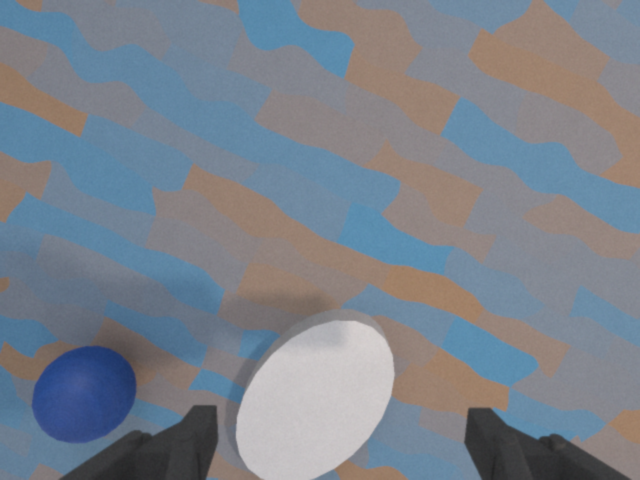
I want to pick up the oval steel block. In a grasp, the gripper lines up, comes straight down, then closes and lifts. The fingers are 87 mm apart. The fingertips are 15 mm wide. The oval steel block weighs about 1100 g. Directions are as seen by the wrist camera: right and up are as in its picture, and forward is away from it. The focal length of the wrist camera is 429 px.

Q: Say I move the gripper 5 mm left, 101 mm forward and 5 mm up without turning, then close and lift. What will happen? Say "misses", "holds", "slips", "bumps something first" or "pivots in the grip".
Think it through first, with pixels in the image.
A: Open fingertips: [250, 341] and [398, 342]
Their height above the table: 20 mm
Way in: clear.
Between the pads: nothing. They close 3 mm short of it.
Answer: misses

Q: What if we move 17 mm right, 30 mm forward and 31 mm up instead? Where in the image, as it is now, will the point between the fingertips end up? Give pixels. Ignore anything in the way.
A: [379, 320]

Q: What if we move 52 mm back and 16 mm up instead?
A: [353, 454]

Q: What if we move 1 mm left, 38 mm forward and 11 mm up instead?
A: [335, 363]
